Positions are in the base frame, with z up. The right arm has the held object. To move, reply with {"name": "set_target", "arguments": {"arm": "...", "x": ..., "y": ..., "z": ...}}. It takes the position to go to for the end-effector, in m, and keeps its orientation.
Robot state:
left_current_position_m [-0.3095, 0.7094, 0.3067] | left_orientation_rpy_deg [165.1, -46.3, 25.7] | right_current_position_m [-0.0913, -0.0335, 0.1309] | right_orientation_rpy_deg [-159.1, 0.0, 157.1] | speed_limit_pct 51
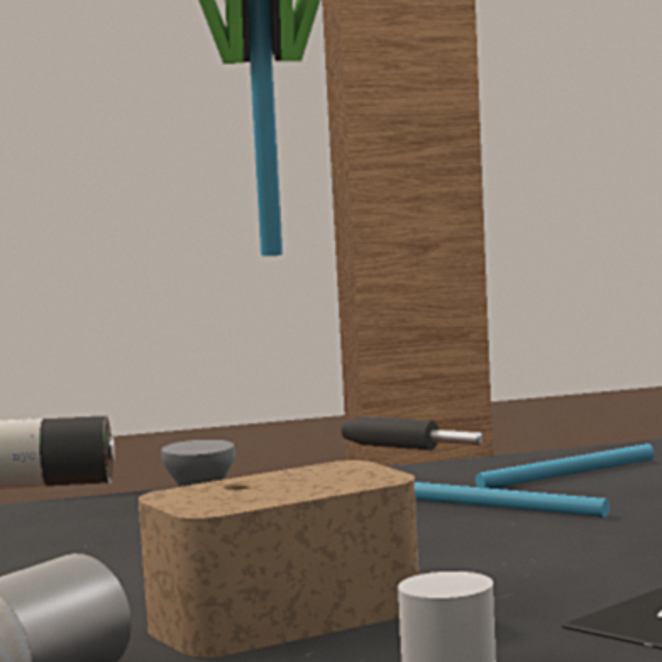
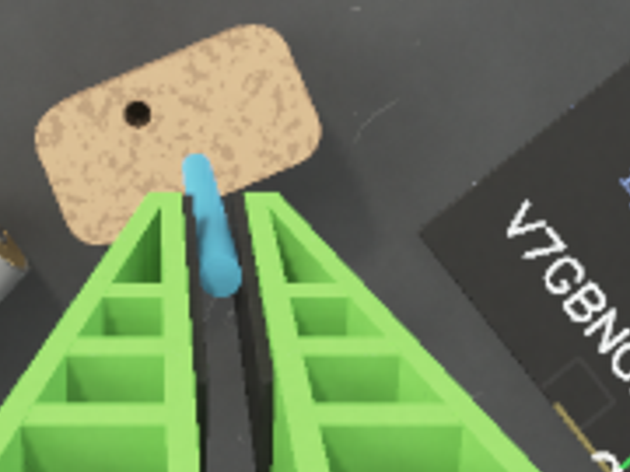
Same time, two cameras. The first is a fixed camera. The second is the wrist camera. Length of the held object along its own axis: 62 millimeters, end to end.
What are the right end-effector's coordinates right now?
[-0.0913, -0.0335, 0.1309]

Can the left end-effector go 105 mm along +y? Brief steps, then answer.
Now at [-0.3095, 0.7094, 0.3067]
Move by [0.0000, 0.1050, 0.0000]
x: -0.3095 + 0.0000 = -0.3095
y: 0.7094 + 0.1050 = 0.8144
z: 0.3067 + 0.0000 = 0.3067
Final answer: {"name": "set_target", "arguments": {"arm": "left", "x": -0.3095, "y": 0.8144, "z": 0.3067}}

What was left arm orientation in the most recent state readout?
[165.1, -46.3, 25.7]
